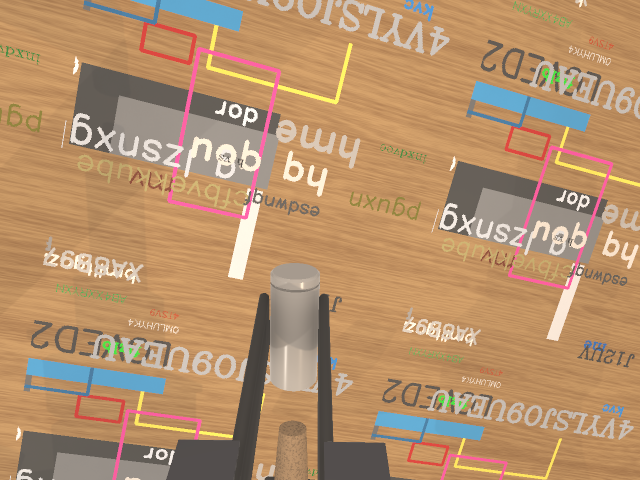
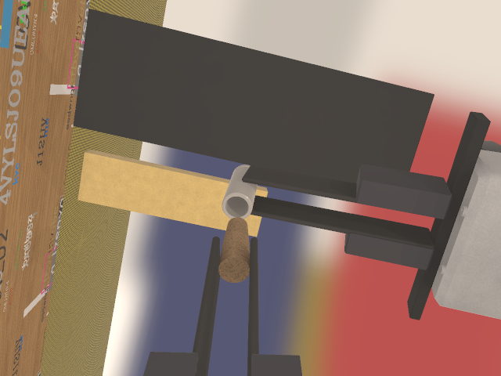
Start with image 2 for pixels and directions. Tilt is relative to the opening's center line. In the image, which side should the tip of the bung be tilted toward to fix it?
Right

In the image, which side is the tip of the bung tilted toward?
Left

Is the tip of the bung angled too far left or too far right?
Too far left

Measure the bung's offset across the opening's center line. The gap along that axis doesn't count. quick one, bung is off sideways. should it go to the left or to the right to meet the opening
to the left

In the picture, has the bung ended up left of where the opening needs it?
No
